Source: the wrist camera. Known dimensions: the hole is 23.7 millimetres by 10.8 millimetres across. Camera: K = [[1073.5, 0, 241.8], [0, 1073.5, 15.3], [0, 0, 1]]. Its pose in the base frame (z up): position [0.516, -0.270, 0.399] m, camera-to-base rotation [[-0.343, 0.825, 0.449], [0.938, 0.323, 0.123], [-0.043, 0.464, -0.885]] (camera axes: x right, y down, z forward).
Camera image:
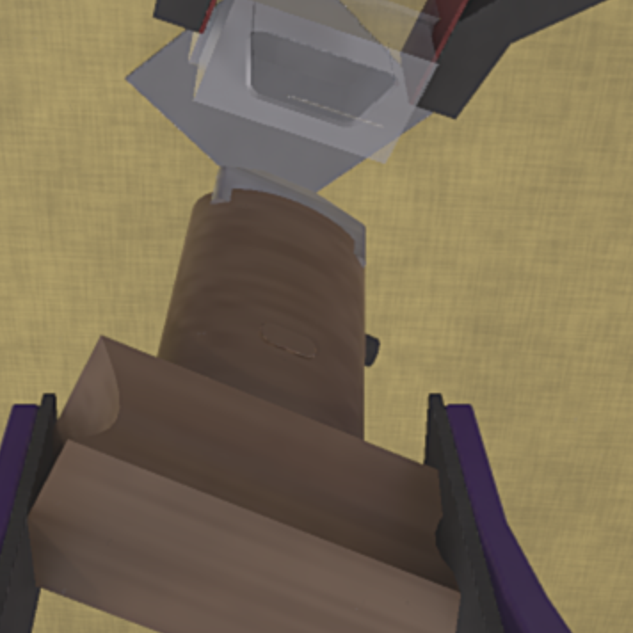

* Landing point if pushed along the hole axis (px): [284, 138]
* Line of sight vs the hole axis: 31 deg
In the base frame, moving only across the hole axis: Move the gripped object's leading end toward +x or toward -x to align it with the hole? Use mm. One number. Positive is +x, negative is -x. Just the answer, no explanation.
-11.4
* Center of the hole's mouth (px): [313, 82]
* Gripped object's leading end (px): [284, 192]
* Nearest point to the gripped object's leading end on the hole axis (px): [315, 133]
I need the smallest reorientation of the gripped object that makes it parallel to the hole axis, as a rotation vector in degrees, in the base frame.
[-4, 0, 0]
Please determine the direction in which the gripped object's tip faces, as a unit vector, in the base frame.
[0.00, 0.06, -1.00]
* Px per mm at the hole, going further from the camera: 5.5
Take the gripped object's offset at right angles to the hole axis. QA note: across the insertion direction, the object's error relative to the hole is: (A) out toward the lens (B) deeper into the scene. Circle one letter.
B
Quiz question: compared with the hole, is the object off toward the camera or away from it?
Away from it
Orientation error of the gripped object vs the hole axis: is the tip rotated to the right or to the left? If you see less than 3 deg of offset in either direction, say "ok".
Right
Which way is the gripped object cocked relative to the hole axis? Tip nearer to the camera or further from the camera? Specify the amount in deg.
1 deg further
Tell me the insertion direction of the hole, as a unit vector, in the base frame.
[0.00, -0.01, -1.00]
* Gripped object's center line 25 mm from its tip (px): [270, 307]
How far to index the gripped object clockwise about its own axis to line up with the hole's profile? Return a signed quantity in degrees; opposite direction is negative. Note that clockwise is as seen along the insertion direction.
-3
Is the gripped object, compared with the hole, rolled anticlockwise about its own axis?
No
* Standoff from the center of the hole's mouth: 14.0 mm
